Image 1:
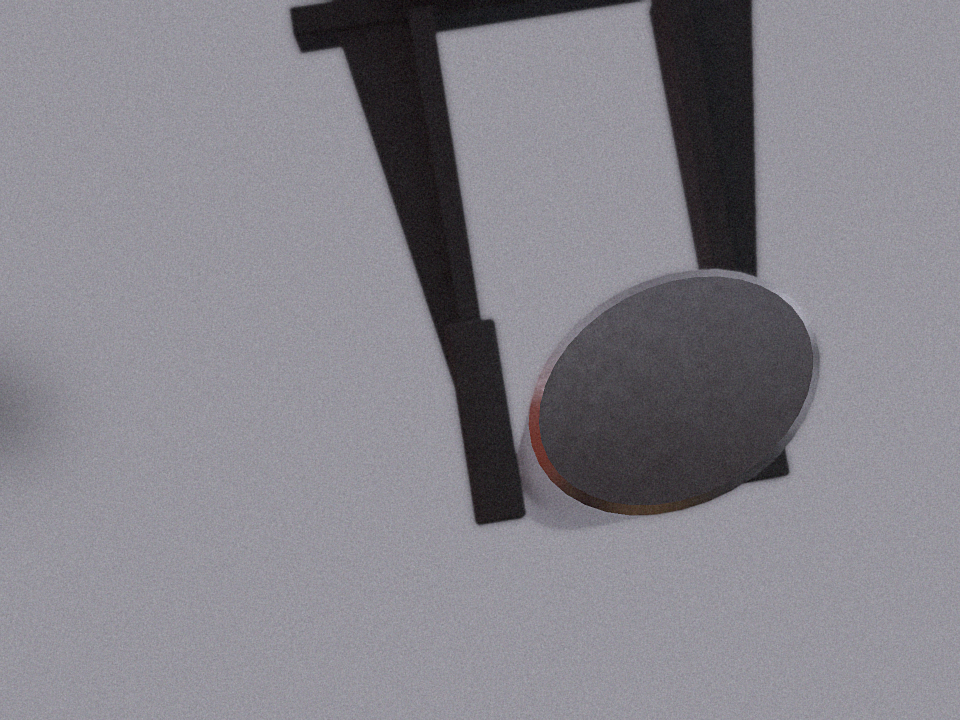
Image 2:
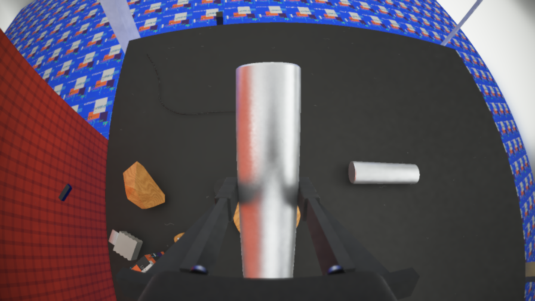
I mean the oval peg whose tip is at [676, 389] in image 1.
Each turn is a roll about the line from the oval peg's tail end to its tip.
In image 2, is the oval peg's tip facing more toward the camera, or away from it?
Away
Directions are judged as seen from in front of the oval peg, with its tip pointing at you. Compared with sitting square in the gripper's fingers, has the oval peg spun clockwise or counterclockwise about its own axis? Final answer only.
Counterclockwise
